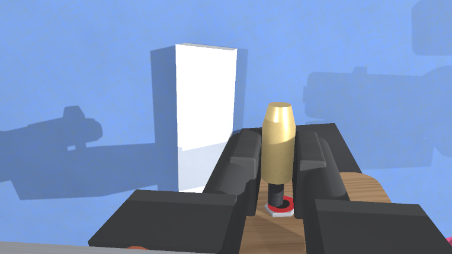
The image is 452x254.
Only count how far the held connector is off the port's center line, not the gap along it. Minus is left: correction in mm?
2.3 mm
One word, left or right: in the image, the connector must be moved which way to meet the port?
right
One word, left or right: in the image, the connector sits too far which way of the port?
left
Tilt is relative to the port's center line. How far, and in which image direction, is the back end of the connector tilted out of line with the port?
6° to the right
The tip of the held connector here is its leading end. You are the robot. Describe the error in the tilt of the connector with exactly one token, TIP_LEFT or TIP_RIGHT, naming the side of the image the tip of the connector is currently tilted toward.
TIP_LEFT
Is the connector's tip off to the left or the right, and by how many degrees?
The left, 6°
